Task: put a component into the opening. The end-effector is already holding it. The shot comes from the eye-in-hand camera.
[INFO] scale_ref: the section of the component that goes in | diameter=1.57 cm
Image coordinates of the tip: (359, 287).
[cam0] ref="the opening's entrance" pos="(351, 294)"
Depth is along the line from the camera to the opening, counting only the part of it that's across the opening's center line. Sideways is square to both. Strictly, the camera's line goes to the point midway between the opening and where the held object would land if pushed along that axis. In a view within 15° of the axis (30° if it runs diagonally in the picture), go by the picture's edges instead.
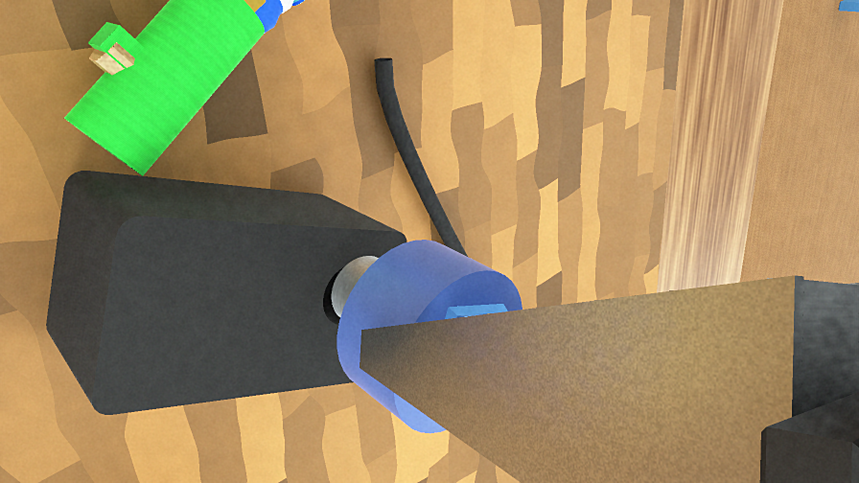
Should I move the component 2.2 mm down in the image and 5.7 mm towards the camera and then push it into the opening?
Not yet. That move goes the wrong way. Tilt the component's rear end 2° towards the camera, pivoting on its tip. Shift the component 2.2 mm down in the image and 5.7 mm away from the camera. Then guide it straight in.
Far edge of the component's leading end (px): (378, 300)
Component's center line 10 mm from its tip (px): (387, 305)
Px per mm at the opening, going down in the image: 4.3
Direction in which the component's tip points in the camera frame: [-0.66, -0.33, 0.68]
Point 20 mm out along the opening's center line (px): (404, 327)
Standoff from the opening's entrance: 7.2 mm
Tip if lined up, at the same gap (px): (369, 305)
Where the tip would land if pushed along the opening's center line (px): (341, 276)
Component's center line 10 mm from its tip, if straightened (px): (386, 304)
